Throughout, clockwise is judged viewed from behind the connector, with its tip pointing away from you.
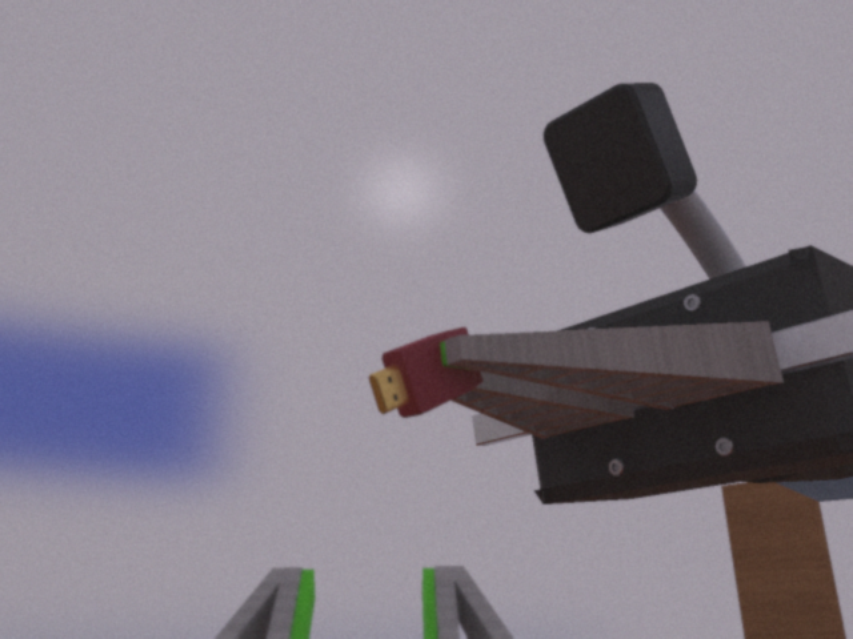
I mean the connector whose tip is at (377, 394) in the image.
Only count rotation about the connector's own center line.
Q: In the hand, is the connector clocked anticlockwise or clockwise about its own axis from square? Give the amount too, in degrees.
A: Anticlockwise, 4°
